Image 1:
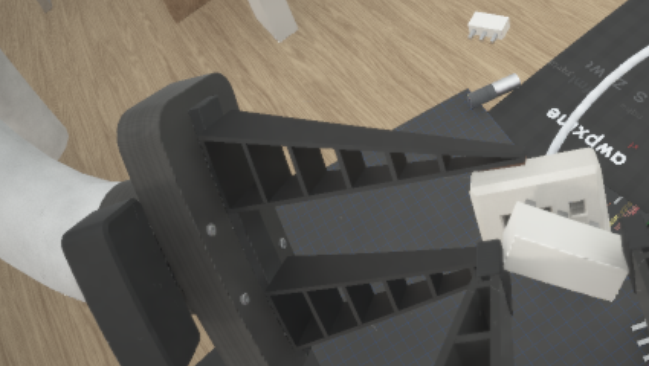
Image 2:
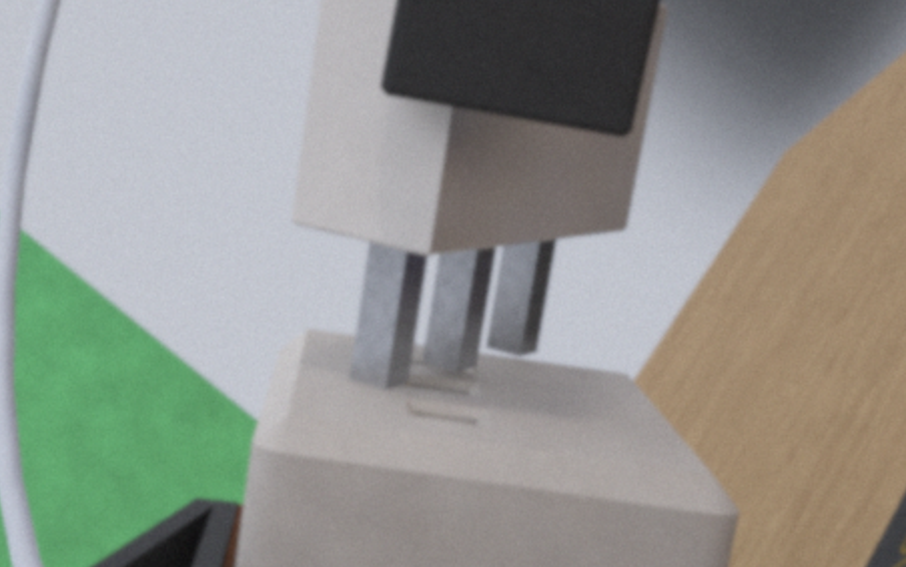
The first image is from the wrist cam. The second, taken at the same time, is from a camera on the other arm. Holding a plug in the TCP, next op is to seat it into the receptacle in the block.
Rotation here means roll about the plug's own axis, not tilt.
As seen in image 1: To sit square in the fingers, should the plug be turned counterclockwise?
Yes
